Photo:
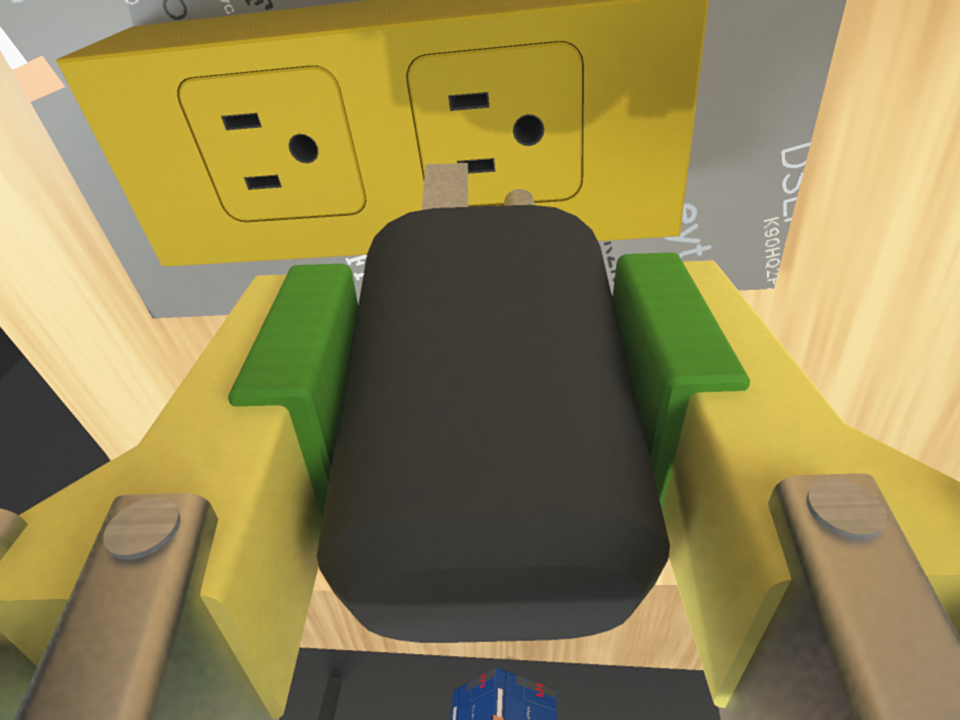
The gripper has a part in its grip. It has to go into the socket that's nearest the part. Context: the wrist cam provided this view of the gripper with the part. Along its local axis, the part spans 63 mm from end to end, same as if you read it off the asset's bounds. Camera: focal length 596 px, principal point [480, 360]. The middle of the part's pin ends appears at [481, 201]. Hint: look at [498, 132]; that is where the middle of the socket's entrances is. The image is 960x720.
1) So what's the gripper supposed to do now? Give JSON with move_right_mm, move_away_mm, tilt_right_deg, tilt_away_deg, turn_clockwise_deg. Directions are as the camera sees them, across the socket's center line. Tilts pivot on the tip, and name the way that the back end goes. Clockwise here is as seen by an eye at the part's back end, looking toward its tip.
{"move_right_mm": 1.3, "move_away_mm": -0.6, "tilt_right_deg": -6, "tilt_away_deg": -9, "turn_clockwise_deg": -5}
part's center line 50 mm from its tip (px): [490, 481]
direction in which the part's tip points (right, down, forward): [-0.02, -0.76, 0.65]
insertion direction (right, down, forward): [0.07, -0.65, 0.76]
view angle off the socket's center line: 19.6 degrees
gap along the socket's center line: 29.4 mm
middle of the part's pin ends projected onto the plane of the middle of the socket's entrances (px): [491, 135]
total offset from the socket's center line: 1.4 mm
